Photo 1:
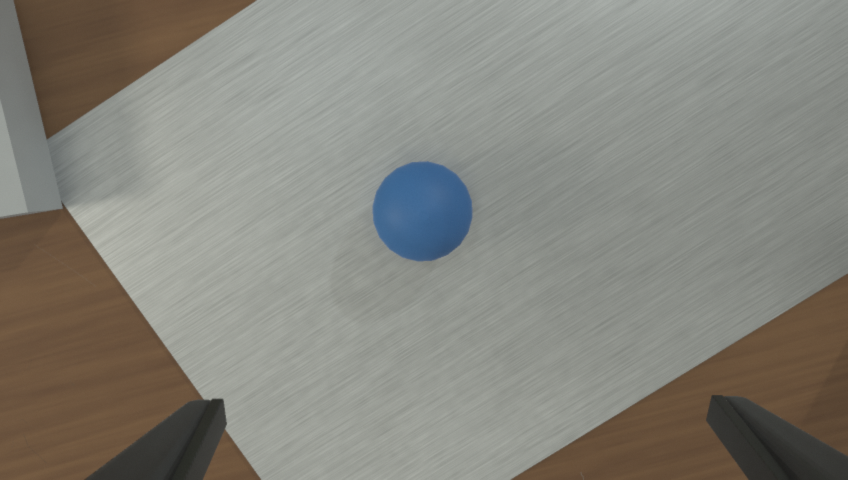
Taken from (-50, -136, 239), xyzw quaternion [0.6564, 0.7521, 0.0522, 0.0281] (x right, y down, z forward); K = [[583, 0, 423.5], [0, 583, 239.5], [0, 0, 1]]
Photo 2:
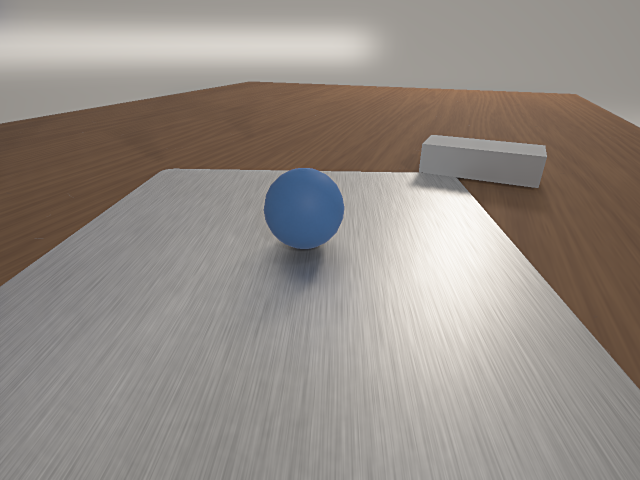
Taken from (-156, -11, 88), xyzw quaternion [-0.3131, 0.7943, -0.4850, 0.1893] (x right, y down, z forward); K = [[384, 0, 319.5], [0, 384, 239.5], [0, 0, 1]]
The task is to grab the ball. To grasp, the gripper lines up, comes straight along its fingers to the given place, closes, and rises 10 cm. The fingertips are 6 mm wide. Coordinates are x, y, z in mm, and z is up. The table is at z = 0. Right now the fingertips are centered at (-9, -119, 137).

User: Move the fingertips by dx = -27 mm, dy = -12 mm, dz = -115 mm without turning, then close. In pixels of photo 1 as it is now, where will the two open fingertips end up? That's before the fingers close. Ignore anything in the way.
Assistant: (298, 210) and (534, 211)

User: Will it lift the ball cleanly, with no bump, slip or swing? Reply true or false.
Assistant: true

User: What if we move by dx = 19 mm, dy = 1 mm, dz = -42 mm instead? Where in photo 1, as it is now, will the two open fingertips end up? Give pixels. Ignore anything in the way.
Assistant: (275, 416) and (615, 413)

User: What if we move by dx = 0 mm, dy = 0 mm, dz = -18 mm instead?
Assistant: (252, 375) and (664, 373)

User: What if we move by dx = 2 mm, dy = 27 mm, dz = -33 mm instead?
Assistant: (381, 377) and (745, 375)

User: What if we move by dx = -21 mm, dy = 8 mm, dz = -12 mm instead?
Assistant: (294, 286) and (732, 286)
